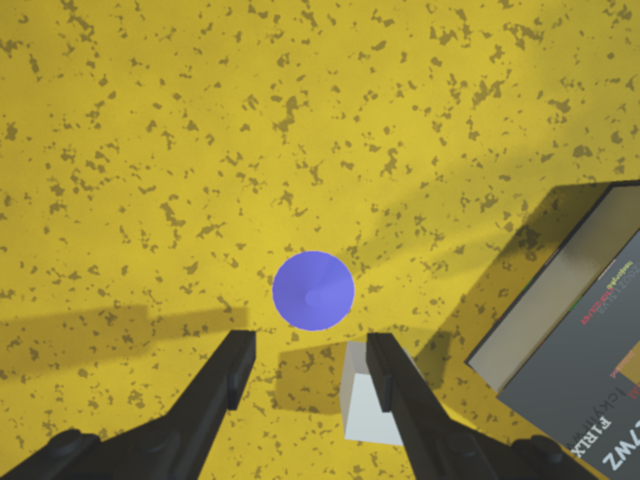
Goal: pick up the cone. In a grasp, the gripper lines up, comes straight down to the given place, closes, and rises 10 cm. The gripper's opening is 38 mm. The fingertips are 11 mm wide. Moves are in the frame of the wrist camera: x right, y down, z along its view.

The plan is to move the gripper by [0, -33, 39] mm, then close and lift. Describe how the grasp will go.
The fingers miss it, and close on air.

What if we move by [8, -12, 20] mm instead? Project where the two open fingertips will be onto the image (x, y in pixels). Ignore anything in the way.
[285, 299] and [377, 301]

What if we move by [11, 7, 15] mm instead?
[292, 349] and [387, 351]
